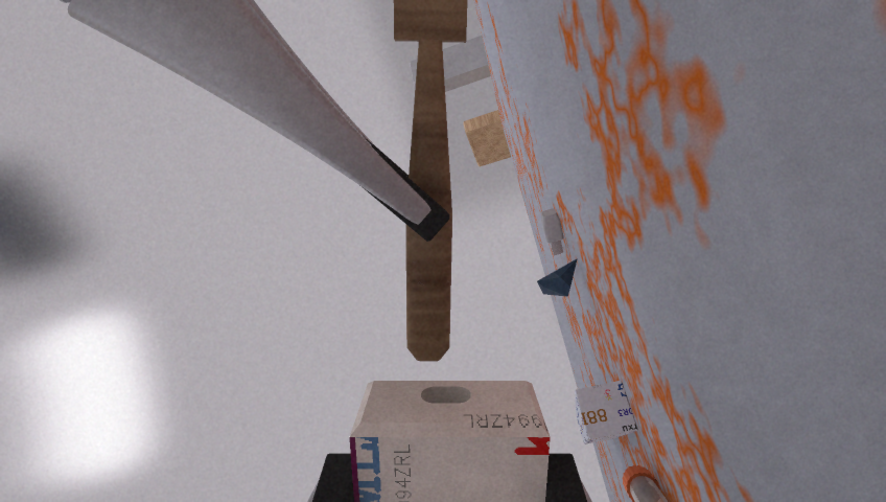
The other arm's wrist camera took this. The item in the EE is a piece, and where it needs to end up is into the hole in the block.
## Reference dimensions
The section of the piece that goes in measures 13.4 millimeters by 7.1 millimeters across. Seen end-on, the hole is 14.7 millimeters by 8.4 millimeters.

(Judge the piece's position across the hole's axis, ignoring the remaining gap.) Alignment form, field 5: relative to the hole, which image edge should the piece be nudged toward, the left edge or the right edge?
Right edge

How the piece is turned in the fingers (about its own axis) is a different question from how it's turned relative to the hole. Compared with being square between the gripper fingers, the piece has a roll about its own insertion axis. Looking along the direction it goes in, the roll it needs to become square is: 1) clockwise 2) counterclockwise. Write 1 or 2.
2

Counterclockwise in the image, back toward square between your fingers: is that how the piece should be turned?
Yes

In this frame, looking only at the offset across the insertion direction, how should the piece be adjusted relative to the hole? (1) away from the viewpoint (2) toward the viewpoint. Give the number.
2

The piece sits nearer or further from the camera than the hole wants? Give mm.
Further, 11.4 mm.
